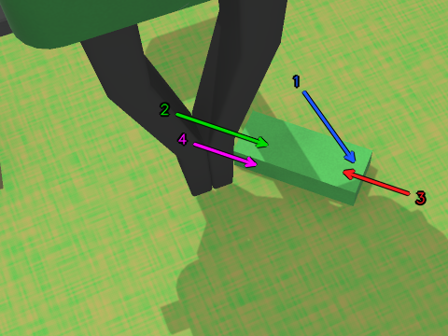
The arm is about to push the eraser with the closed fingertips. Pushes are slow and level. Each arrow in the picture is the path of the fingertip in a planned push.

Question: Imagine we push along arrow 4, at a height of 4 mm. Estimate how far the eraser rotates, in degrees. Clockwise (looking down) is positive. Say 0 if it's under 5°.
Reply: -15

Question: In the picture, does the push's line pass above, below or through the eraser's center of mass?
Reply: Below it

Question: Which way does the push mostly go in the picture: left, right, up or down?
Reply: right

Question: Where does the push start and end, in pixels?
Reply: From [194, 144] to [254, 164]
